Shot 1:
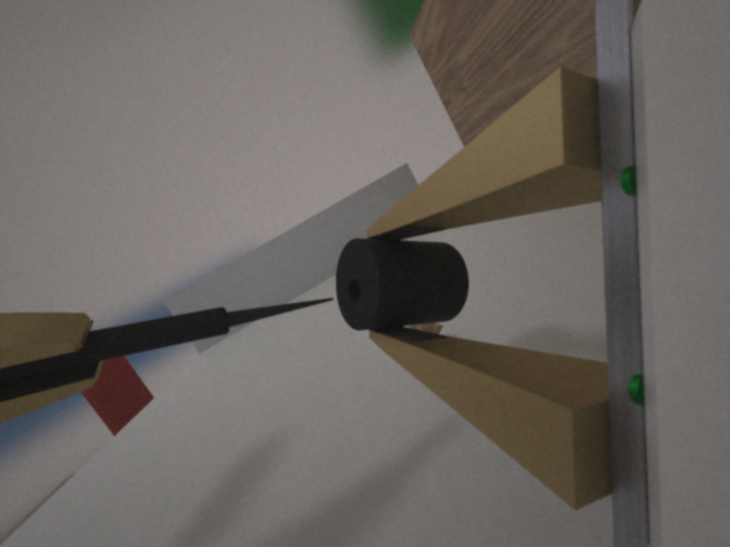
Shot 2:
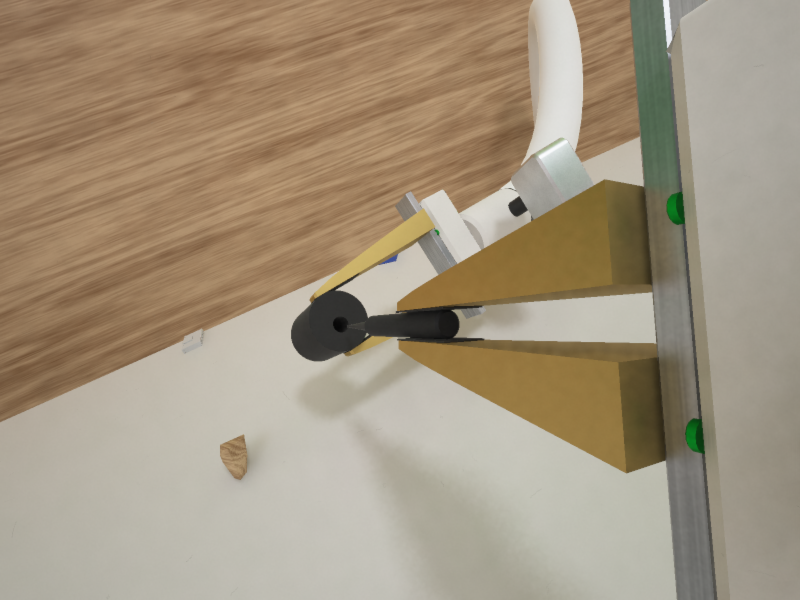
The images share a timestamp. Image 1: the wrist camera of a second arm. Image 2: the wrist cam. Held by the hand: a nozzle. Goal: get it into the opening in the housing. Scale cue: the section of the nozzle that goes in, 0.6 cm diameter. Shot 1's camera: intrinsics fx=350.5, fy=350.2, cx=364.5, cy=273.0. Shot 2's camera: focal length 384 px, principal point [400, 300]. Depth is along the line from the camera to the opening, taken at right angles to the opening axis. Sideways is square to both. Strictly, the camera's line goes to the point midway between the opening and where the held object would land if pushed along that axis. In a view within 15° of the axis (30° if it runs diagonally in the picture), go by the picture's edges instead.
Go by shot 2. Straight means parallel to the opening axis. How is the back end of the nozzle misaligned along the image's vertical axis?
Tilted down
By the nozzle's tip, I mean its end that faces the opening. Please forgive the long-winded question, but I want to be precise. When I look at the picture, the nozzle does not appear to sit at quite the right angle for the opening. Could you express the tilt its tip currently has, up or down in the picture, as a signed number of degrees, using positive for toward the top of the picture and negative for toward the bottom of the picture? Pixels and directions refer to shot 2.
+8.7°
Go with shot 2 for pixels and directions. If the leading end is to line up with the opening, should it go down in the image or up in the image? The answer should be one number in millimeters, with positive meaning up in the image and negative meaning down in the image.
3.3
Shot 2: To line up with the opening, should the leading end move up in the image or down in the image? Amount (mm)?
3.3 mm up
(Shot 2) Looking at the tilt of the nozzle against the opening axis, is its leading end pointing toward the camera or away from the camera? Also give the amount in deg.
8.4° away
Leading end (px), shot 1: [333, 298]
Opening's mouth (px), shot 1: [354, 290]
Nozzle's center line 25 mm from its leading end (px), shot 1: [272, 310]
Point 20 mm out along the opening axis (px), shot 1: [310, 291]
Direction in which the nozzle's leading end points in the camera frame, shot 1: [0.92, -0.16, 0.36]
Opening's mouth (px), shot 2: [340, 324]
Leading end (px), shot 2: [347, 326]
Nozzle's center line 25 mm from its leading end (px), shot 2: [362, 326]
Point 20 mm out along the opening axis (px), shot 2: [352, 317]
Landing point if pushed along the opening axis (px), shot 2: [342, 329]
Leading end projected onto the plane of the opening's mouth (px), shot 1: [353, 297]
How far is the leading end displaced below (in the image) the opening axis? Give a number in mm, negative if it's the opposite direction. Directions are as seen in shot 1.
3.3
